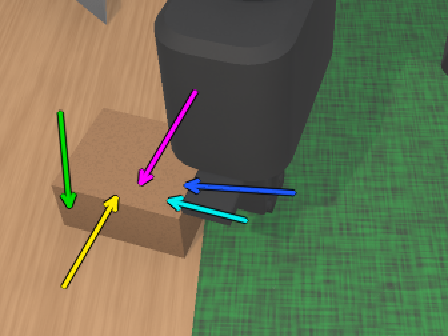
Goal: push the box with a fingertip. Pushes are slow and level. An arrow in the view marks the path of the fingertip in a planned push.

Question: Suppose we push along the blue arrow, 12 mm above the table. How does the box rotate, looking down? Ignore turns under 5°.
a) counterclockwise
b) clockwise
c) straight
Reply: c
